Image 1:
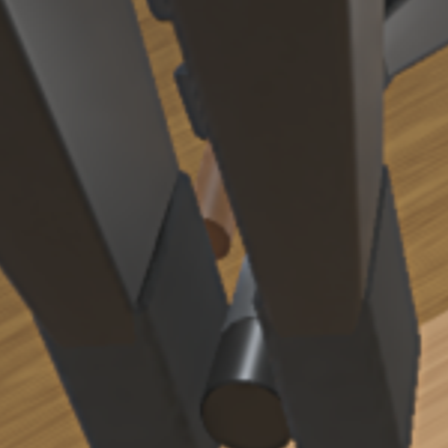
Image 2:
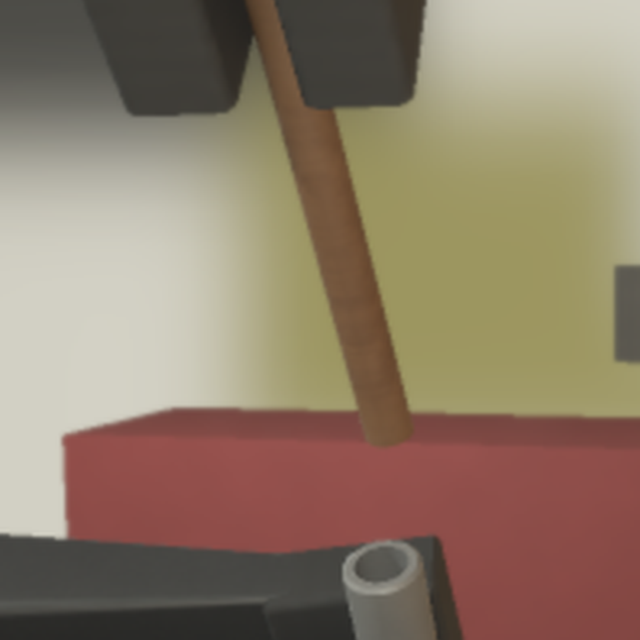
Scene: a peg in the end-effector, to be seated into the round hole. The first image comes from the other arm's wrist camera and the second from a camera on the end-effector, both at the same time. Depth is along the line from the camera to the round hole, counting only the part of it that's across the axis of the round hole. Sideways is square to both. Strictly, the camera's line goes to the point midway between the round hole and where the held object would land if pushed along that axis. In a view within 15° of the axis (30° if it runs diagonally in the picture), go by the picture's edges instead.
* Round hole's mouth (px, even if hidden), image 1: (287, 266)
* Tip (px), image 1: (206, 239)
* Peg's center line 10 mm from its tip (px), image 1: (221, 184)
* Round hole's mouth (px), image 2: (381, 564)
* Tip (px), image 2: (389, 432)
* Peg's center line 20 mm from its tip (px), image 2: (341, 249)
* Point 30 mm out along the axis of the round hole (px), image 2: (324, 288)
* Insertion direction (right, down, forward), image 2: [0.04, 0.80, 0.60]
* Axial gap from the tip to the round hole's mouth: 8.3 mm
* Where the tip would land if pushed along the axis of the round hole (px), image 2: (402, 500)
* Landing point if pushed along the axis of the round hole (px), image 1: (190, 285)
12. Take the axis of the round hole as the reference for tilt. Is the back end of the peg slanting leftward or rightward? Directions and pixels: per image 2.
It slants leftward.
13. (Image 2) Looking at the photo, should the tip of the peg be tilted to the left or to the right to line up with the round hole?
To the left.
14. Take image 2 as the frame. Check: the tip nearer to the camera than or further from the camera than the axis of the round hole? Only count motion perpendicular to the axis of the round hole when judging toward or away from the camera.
Further
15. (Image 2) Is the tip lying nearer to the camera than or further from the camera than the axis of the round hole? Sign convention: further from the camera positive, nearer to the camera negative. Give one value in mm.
8.8
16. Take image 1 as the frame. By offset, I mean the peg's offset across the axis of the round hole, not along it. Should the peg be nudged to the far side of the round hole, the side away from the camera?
No
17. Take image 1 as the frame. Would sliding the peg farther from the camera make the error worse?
Yes
